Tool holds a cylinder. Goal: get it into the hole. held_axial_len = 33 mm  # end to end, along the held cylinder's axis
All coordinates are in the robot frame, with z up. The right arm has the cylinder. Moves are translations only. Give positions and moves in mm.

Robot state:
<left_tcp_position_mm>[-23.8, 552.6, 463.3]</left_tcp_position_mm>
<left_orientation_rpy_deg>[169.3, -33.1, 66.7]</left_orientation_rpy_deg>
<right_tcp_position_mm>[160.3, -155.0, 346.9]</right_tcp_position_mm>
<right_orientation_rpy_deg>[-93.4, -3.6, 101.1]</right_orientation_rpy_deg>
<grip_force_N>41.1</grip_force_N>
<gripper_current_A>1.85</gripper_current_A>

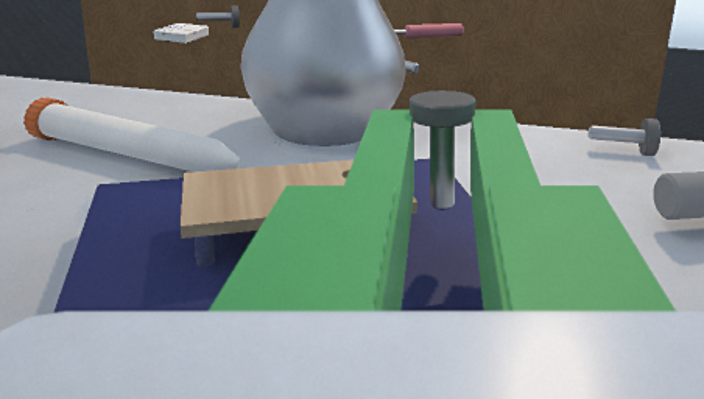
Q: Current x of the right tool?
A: 160.3
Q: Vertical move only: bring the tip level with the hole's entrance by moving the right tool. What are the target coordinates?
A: [160.3, -155.0, 346.5]
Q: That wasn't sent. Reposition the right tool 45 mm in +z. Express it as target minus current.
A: [0.0, 0.0, 45.0]
